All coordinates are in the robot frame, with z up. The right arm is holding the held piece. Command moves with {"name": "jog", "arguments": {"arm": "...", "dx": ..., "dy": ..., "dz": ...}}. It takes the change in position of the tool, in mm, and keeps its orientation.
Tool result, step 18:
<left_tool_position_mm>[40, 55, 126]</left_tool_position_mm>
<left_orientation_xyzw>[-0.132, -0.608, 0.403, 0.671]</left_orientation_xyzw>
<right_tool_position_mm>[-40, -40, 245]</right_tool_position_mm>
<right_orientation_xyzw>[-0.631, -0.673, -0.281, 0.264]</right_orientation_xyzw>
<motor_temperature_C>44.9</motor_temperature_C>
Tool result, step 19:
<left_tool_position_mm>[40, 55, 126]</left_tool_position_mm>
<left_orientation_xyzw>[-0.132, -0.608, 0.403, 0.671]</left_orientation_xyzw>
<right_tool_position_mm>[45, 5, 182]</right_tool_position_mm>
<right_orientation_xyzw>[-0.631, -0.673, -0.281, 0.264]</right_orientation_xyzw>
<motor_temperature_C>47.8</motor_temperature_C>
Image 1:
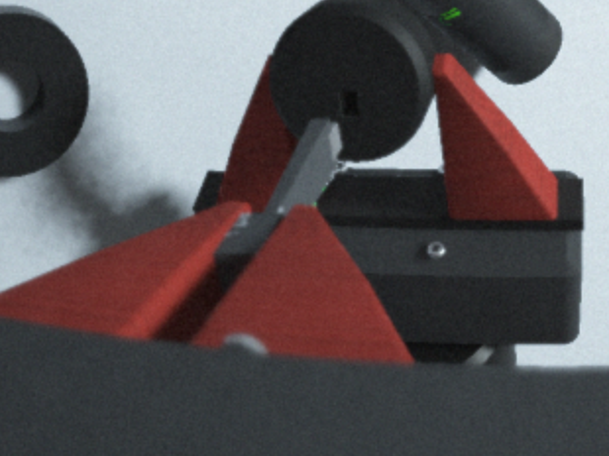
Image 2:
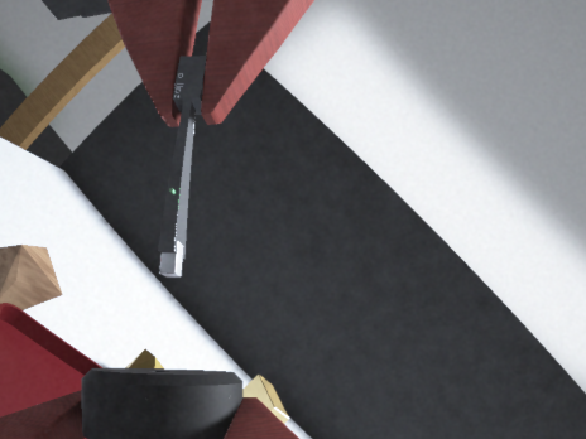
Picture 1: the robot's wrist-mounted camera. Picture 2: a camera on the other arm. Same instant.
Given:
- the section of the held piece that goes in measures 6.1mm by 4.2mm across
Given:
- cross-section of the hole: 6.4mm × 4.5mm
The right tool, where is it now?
[45, 5, 182]

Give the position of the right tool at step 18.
[-40, -40, 245]
